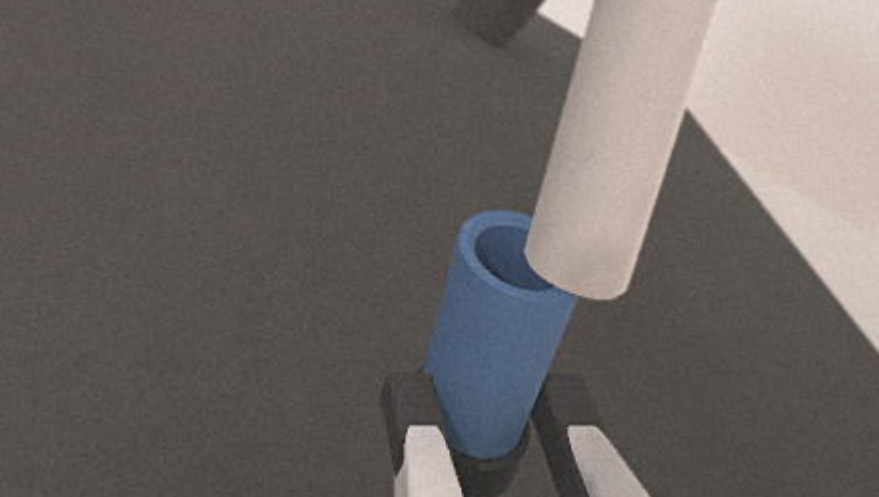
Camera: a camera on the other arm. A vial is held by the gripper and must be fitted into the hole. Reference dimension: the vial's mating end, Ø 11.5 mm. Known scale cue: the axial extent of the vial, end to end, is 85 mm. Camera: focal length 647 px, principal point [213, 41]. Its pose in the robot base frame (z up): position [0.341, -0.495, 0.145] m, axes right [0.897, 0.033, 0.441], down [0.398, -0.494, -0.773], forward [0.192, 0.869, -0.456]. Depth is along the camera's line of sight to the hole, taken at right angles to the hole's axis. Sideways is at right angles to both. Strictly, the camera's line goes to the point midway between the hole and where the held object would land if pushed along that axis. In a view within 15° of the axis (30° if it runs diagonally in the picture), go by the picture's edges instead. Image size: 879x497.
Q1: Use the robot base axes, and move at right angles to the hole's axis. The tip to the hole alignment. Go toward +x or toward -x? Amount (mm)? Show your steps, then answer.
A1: Move to the right ≈ -6.5 mm, along [0.74, -0.56, 0.36]
Move further from the camera ≈ 9.5 mm, along [0.50, 0.83, 0.25]
x: -6.5 × 0.74 + 9.5 × 0.5 = -0.1 mm
Final answer: -x, 0.1 mm

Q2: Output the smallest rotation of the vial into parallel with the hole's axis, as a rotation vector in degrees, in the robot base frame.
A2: [15, -8, 7]

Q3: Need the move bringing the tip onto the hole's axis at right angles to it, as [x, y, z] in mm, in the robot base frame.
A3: [-0.1, 11.5, 0.0]

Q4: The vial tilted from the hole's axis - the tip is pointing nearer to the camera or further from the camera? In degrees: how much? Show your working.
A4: If it were straight, the vial would be seen about 48° from end-on
It's seen about 66° from end-on
Its tail end leans 66 - 48 = 18° further from the camera, so its tip points nearer to the camera
Final answer: nearer, 18°

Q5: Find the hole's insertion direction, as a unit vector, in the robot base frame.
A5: [0.44, 0.00, -0.90]

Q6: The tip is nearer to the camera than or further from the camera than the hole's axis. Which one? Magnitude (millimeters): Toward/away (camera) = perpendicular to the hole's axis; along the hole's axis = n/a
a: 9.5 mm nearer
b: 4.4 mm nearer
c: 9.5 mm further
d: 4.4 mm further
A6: a

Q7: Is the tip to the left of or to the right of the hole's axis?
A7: right

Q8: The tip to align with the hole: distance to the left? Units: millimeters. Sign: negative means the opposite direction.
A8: 6.5

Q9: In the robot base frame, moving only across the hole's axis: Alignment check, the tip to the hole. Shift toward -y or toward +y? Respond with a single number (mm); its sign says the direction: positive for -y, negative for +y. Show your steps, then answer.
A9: Move to the right ≈ -6.5 mm, along [0.74, -0.56, 0.36]
Move further from the camera ≈ 9.5 mm, along [0.50, 0.83, 0.25]
y: -6.5 × -0.56 + 9.5 × 0.83 = 11.5 mm
Final answer: -11.5

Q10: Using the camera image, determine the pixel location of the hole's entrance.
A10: [520, 250]

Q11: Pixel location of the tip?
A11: [572, 273]

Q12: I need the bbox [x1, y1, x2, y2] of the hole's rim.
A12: [476, 220, 566, 285]

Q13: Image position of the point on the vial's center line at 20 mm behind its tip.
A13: [616, 124]

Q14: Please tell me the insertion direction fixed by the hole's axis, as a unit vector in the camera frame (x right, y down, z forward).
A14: [0.00, 0.87, 0.49]

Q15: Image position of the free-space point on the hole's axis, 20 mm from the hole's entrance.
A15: [556, 143]

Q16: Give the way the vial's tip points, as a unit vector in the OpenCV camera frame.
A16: [-0.14, 0.96, 0.22]

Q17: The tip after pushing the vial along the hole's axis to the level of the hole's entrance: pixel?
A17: [554, 318]
